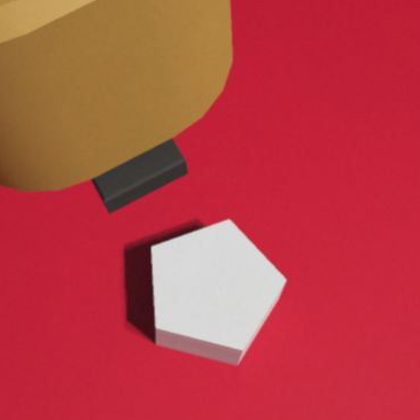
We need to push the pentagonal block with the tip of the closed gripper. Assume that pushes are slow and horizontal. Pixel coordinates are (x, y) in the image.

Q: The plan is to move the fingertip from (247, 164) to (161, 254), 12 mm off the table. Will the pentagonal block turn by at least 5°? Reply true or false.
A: true
